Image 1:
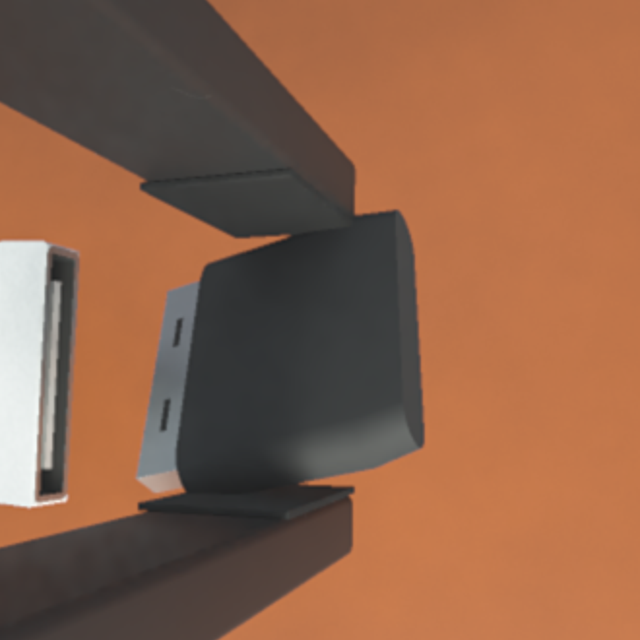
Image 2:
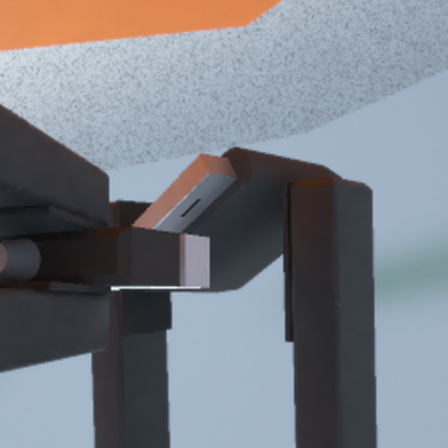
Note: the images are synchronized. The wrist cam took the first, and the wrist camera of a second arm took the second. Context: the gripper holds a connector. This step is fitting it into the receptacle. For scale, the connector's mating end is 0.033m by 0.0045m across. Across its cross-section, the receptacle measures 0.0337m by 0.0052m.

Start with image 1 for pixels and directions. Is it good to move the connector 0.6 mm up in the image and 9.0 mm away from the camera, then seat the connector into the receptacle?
No. That move goes the wrong way. Swing the connector's tail end 16° down in the image, pivoting on its leading end. Turn it 31° counterclockwise, as seen from its tail end. Shift the connector 0.6 mm up in the image and 9.0 mm towards the camera. Then slide it straight in.
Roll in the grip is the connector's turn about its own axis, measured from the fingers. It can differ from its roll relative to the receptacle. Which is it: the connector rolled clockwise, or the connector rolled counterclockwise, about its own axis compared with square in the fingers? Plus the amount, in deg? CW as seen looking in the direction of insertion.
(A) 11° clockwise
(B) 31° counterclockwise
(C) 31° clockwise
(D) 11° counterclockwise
C
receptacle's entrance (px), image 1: [57, 375]
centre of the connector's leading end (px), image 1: [160, 385]
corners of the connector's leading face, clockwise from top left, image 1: [166, 291], [182, 308], [153, 493], [134, 478]
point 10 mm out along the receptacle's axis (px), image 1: [116, 379]
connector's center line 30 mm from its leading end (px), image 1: [350, 335]
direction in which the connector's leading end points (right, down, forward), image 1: [-0.90, 0.21, 0.39]
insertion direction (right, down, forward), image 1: [-0.92, -0.06, 0.38]
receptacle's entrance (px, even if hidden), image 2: [116, 266]
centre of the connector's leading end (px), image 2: [148, 220]
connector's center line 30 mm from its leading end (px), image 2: [255, 232]
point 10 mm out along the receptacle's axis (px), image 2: [147, 268]
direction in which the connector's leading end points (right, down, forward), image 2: [-0.81, -0.02, -0.59]
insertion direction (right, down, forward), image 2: [-0.62, 0.00, -0.79]
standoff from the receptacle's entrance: 11.4 mm
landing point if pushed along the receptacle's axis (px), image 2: [113, 214]
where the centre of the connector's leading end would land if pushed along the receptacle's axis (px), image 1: [95, 382]
